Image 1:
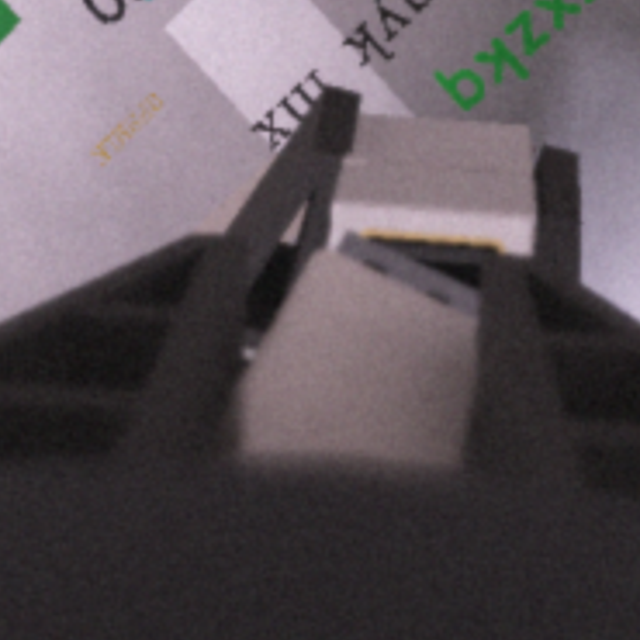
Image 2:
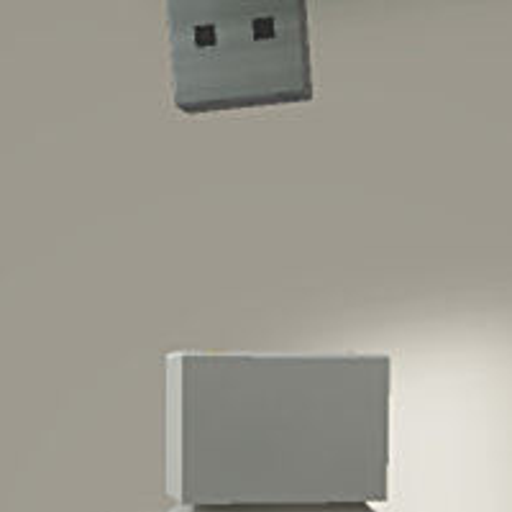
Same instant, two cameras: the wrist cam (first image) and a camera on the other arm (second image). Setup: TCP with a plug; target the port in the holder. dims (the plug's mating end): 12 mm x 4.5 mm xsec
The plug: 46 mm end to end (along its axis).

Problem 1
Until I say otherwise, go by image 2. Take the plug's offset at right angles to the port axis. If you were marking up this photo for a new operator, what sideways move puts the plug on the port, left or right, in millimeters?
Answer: Right, 2.8 mm

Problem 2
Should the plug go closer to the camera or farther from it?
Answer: Closer

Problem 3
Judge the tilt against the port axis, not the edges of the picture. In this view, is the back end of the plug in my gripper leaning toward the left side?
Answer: Yes
